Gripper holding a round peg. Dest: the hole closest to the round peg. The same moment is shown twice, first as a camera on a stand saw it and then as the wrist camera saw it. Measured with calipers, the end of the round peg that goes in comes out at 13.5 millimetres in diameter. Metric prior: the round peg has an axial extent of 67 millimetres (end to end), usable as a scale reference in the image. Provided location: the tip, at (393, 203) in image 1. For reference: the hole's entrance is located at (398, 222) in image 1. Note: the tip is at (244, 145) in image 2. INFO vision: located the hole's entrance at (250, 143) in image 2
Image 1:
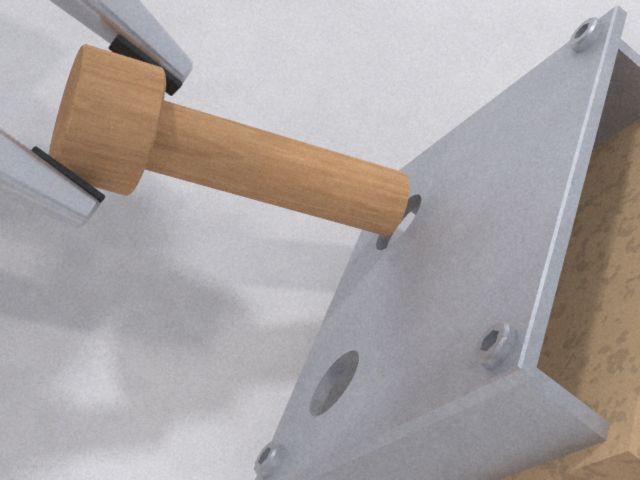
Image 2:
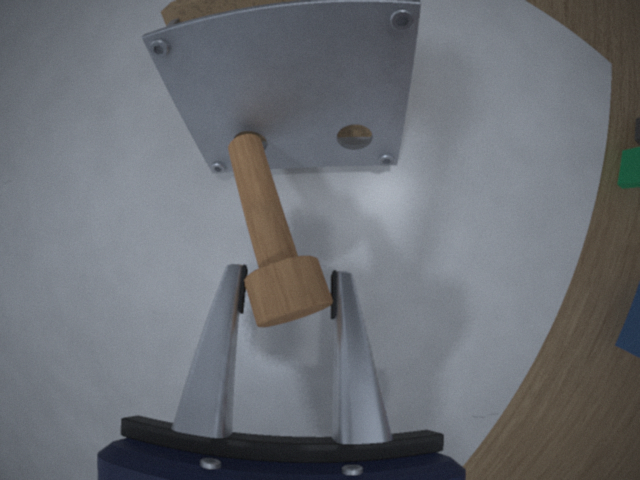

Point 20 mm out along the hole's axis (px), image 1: (322, 163)
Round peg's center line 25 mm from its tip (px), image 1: (279, 171)
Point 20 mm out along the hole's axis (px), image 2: (241, 182)
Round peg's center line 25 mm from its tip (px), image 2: (259, 199)
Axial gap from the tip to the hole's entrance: 3.5 mm
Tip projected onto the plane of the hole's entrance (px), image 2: (246, 139)
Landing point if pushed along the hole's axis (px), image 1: (406, 214)

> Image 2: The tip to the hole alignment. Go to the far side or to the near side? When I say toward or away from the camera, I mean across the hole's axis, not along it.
Far side

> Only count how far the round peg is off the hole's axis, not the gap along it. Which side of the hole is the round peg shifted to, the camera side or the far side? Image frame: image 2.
The camera side, 1.7 mm.

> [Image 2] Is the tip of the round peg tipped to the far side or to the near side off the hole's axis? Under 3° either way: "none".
none

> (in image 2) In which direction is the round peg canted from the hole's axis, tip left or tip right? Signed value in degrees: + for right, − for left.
-21

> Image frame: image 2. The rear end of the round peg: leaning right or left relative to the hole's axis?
Right
